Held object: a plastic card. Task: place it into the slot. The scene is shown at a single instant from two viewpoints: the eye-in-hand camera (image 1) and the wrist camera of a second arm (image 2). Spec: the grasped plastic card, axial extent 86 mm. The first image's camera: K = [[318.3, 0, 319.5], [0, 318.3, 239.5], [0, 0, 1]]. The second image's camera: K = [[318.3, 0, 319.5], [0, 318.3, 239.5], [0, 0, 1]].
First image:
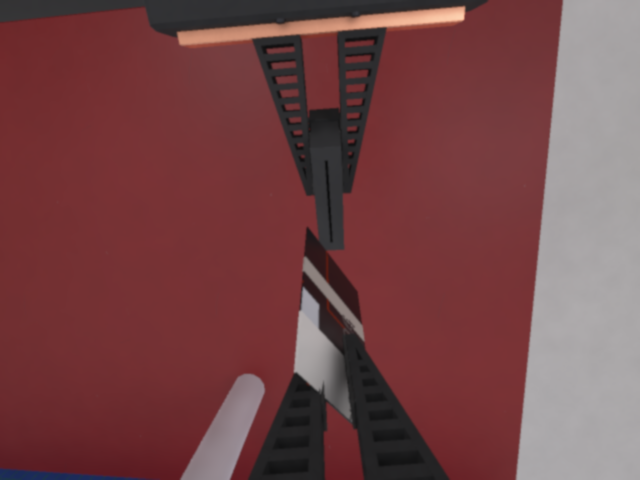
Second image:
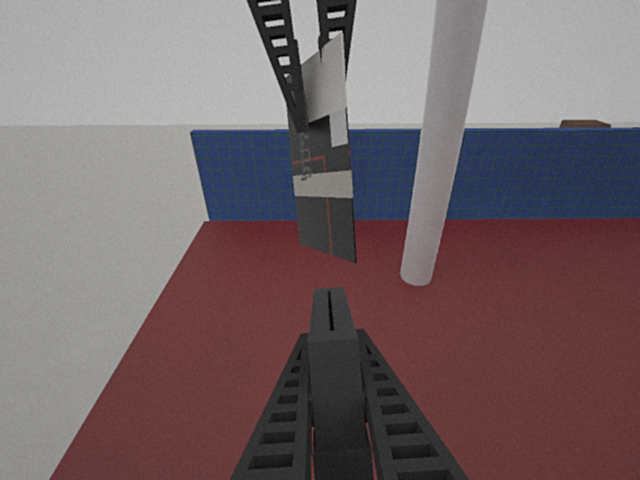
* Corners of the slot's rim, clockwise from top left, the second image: (327, 291), (330, 290), (334, 329), (329, 330)
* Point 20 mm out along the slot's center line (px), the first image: (330, 227)
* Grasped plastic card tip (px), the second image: (324, 252)

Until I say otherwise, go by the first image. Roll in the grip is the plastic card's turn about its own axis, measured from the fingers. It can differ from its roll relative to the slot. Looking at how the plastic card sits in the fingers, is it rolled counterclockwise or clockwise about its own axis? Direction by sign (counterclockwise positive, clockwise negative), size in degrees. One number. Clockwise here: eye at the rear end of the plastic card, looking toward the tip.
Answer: +28
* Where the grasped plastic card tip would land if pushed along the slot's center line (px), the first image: (332, 239)
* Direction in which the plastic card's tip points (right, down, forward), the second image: [0.08, 0.98, 0.20]
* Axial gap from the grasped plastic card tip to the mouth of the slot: 20 mm
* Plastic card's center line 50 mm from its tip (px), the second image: (315, 145)
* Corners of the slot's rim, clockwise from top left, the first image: (324, 161), (327, 161), (332, 241), (330, 241)
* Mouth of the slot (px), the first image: (329, 205)
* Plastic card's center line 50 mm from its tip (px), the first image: (337, 330)
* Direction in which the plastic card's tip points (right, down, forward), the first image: [0.01, -0.54, 0.84]

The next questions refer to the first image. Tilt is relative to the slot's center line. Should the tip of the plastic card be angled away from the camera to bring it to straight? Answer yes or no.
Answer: no

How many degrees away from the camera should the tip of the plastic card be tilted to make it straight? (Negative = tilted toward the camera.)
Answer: -7°
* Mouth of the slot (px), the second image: (330, 306)

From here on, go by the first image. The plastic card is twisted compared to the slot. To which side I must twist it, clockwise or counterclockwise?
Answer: Clockwise

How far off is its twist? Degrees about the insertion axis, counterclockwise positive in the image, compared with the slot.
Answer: +29

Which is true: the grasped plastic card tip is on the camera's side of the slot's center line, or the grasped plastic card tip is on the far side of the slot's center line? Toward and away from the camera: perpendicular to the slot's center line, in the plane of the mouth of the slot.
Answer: Far side

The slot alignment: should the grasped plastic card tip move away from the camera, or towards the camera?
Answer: Towards
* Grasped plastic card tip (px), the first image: (333, 261)
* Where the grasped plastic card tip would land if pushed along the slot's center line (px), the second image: (327, 292)
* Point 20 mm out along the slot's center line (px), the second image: (326, 258)
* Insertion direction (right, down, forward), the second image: [0.08, 0.99, 0.08]
